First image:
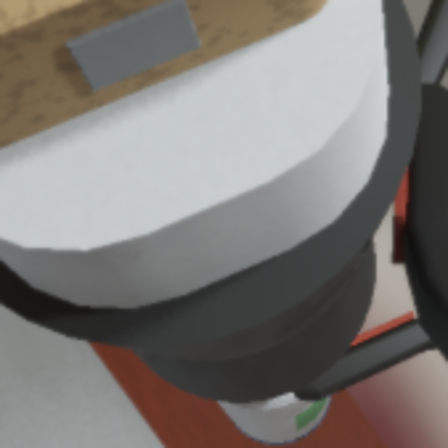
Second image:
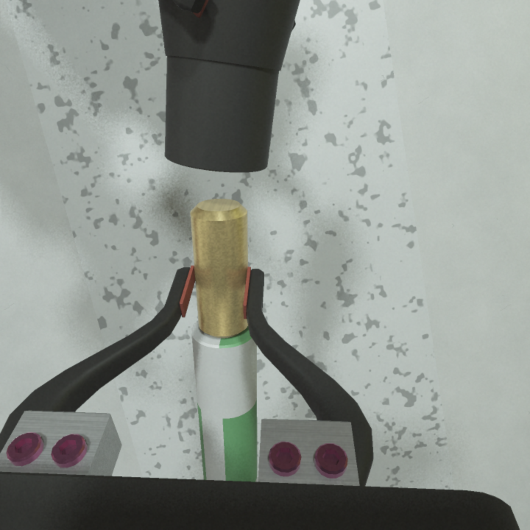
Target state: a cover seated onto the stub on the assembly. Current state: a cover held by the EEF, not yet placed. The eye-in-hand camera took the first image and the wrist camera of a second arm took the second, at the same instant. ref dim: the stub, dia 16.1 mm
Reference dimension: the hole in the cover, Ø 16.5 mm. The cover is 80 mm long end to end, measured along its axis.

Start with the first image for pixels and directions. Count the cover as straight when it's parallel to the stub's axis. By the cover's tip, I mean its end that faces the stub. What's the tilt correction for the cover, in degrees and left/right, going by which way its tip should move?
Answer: 4° left

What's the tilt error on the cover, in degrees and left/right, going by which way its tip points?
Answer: 4° right

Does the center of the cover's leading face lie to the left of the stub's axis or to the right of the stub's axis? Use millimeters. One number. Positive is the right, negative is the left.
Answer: 0.0

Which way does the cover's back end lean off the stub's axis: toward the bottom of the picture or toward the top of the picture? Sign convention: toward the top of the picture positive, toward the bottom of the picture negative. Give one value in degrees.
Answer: 5

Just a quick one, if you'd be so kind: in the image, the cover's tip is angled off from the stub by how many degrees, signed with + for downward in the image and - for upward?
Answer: +5°
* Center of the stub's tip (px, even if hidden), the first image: (248, 286)
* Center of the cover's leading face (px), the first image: (243, 269)
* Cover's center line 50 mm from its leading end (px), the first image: (163, 96)
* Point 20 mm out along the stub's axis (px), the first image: (240, 256)
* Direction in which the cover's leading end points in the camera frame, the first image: [0.05, 0.38, 0.92]
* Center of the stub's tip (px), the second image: (218, 204)
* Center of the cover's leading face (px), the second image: (216, 160)
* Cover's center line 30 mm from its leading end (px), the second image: (226, 34)
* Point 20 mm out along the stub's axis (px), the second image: (215, 130)
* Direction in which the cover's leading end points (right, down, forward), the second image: [-0.12, 0.91, 0.40]
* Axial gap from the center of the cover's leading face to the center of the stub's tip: 12.1 mm
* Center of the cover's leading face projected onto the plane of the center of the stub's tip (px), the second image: (218, 204)
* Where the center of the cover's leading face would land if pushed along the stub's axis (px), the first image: (248, 286)

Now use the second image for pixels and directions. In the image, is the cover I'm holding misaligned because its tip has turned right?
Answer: No

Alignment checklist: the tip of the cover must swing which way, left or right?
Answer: right
